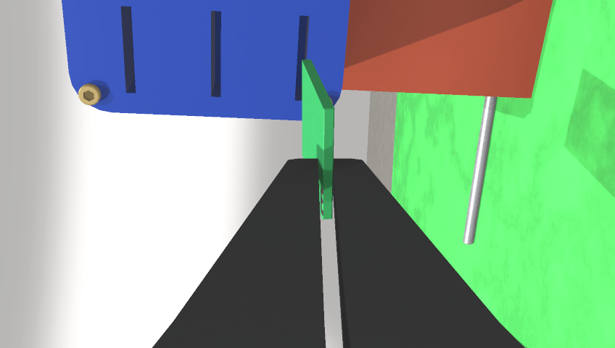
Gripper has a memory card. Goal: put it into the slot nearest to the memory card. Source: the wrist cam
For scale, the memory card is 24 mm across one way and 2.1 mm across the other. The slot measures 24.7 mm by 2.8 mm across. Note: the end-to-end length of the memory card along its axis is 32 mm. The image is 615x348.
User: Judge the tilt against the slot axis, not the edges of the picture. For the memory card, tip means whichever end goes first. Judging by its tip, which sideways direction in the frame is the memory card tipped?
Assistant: Left
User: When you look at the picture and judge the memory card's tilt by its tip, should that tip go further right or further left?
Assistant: The tip should go further right.
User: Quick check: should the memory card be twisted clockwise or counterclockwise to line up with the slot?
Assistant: clockwise
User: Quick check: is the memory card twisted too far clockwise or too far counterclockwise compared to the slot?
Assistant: counterclockwise
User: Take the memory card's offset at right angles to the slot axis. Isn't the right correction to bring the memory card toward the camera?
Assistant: Yes
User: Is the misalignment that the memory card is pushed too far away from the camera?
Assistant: Yes
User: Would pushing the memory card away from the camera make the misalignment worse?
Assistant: Yes
